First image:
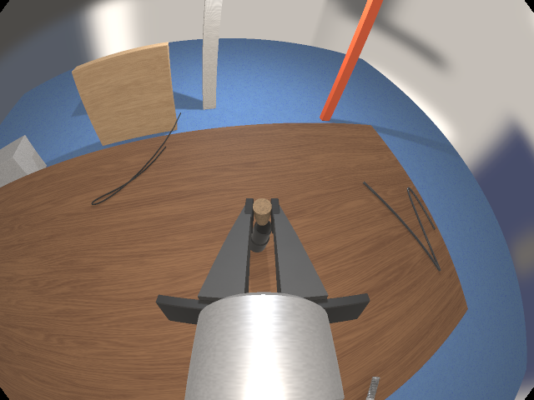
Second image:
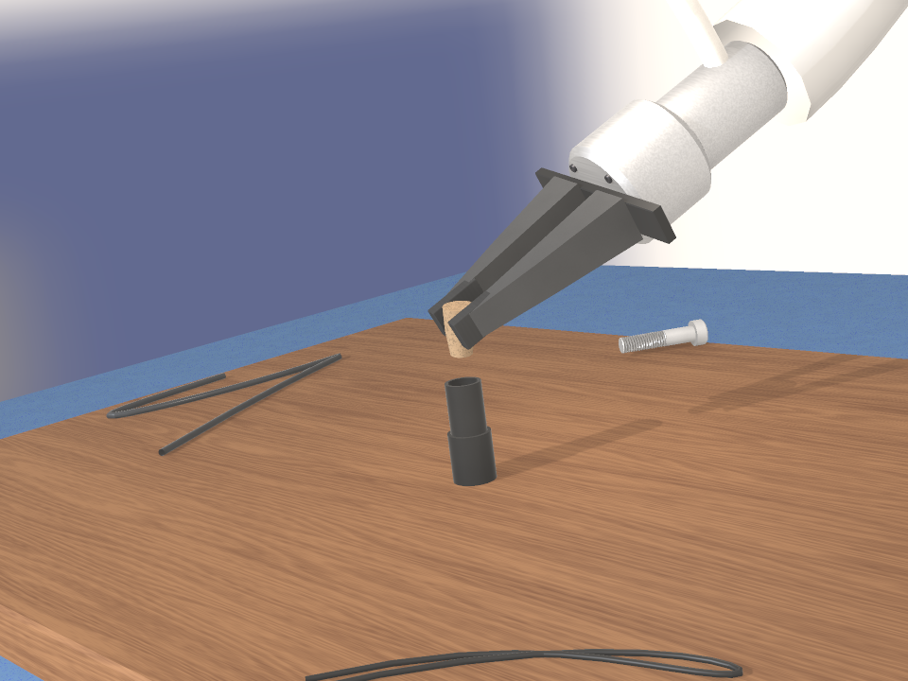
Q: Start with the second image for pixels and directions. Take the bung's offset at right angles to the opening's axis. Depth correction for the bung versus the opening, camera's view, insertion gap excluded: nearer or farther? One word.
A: farther
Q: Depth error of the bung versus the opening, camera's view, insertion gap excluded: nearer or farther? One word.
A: nearer
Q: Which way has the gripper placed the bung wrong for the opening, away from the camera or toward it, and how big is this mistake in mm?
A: Toward the camera, 3.5 mm.
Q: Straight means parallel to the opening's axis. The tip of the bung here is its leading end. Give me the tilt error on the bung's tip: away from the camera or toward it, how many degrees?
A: Away from the camera, 8.5°
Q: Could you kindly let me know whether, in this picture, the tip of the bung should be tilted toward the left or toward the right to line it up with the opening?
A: The tip should be tilted toward the right.
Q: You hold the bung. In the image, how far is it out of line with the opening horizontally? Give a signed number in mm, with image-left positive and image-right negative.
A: -1.3 mm
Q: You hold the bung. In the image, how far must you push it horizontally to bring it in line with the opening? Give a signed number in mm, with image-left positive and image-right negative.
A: +1.3 mm
